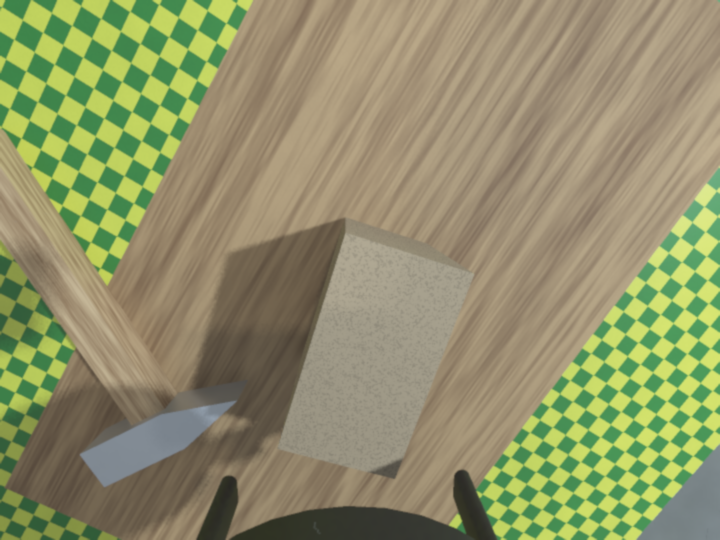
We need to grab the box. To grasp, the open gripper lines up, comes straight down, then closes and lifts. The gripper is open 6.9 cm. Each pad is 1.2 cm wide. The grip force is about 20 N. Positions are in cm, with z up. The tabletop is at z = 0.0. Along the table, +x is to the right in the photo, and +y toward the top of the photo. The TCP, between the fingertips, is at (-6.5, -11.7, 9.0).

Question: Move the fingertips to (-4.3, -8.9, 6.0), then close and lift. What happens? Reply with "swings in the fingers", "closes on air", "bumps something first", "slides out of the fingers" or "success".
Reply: bumps something first

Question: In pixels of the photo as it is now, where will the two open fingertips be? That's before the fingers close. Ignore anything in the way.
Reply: (313, 364) and (490, 362)

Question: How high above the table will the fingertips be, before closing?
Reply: 6.0 cm

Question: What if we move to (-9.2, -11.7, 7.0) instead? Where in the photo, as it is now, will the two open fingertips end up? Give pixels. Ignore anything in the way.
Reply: (180, 448) and (368, 444)

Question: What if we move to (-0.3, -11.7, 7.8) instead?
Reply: (425, 458) and (614, 454)
